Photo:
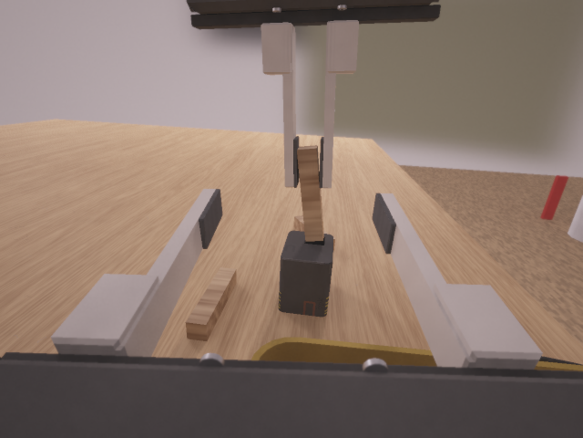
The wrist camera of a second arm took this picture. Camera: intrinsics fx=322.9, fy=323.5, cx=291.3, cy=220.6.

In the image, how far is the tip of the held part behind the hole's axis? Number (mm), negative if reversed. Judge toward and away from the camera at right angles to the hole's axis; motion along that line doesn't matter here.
-2
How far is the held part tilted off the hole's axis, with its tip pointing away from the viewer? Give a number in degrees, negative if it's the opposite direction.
0
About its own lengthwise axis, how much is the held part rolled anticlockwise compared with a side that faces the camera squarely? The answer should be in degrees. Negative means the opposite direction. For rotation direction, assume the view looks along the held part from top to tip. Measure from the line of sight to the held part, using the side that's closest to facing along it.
-6
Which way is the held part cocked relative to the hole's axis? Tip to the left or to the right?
Right
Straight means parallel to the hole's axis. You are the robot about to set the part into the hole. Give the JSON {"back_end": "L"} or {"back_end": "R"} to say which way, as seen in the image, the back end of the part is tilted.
{"back_end": "L"}
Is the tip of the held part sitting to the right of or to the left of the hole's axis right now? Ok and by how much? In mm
0 mm
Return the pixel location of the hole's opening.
(314, 240)
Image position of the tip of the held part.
(314, 237)
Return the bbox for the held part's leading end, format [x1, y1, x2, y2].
[305, 233, 324, 241]
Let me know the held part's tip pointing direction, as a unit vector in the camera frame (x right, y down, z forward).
[0.10, 0.92, 0.37]
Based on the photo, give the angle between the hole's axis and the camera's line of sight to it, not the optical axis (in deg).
64 degrees
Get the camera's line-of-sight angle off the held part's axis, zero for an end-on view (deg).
65 degrees
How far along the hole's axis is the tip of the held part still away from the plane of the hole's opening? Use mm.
3 mm
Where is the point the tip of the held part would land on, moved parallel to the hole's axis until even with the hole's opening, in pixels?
(314, 241)
